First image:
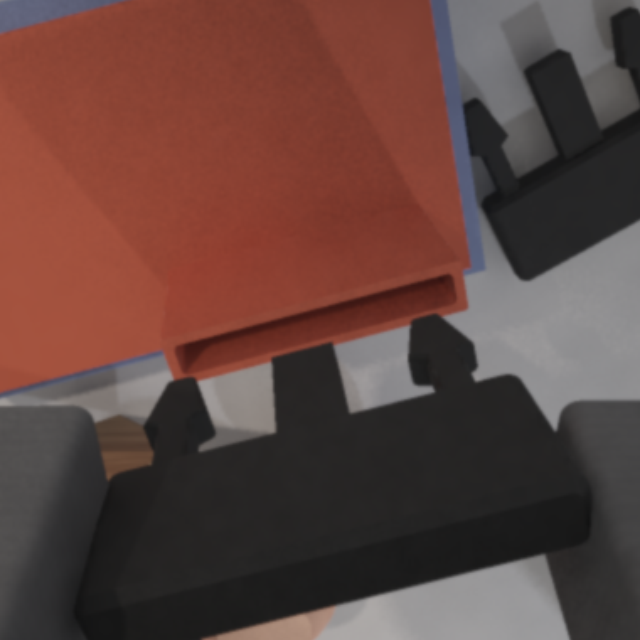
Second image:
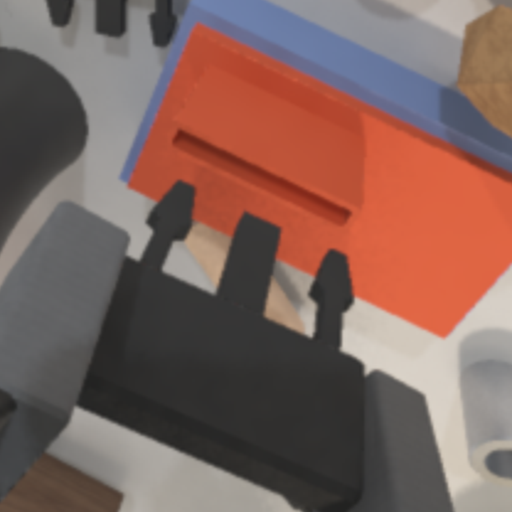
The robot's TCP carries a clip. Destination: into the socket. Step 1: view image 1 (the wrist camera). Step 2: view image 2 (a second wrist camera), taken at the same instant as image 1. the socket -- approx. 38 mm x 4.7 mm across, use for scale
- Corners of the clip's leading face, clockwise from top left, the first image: x=164, y=382, x=439, y=311, x=445, y=342, x=175, y=411

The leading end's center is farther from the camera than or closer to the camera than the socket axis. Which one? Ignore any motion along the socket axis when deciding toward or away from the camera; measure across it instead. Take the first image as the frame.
Closer

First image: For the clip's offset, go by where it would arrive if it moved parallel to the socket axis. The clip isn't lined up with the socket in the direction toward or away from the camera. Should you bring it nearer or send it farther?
Farther
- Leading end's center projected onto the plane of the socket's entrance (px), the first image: x=297, y=323
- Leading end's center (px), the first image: x=305, y=362

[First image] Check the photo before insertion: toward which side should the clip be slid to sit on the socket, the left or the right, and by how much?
The right, 2.4 mm

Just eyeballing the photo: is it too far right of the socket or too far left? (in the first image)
It's too far left.
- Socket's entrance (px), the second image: x=261, y=178
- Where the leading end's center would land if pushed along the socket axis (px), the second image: x=270, y=186

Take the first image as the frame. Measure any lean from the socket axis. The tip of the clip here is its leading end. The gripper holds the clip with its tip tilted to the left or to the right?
The tip is tilted to the right.
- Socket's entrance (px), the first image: x=316, y=324
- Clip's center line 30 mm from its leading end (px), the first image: x=329, y=524
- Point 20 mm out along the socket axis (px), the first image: x=337, y=407
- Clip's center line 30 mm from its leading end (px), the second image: x=215, y=394
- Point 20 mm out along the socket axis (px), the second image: x=237, y=256
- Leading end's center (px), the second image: x=259, y=224
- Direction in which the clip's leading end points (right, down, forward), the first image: [-0.08, -0.41, 0.91]

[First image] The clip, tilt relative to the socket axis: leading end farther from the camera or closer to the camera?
Farther

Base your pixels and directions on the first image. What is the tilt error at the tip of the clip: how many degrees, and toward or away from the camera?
3° away from the camera

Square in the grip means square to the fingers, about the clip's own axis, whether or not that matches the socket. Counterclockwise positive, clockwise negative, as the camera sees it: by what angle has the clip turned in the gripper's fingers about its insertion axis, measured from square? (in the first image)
13°

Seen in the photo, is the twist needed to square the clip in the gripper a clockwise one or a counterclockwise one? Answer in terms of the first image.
It's a clockwise twist.

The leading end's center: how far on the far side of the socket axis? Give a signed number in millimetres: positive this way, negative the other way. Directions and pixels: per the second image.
1.3

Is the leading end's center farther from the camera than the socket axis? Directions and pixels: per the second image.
Yes
